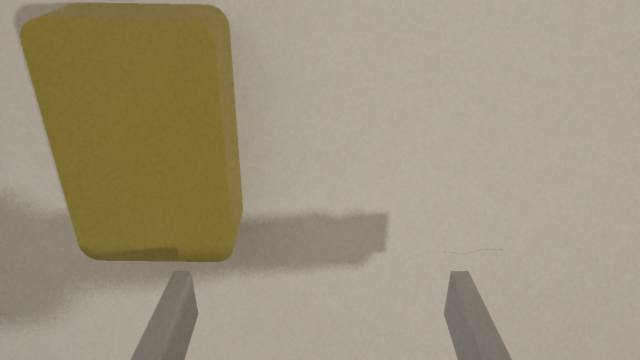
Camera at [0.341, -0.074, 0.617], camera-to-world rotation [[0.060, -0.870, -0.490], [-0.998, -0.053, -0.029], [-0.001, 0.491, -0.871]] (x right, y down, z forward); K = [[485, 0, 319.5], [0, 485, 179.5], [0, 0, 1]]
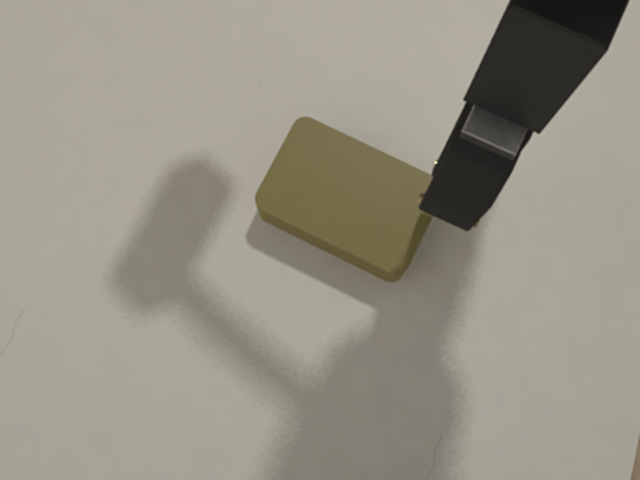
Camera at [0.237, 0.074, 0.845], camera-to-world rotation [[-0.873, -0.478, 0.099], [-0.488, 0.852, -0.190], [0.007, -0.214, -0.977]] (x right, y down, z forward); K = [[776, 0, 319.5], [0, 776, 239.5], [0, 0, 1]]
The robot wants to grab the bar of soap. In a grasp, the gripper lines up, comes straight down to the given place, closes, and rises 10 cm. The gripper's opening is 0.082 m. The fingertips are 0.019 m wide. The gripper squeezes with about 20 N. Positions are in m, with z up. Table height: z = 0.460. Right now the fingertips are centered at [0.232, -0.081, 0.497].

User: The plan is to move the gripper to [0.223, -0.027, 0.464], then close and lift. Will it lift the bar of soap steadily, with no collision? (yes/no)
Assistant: no

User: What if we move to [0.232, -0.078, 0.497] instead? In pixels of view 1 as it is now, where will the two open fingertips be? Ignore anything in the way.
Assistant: [185, 293] and [437, 293]

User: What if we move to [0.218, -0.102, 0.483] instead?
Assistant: [264, 298] and [488, 298]

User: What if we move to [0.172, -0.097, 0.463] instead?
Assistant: [258, 342] and [441, 342]

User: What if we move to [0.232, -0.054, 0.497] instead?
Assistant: [112, 289] and [365, 289]
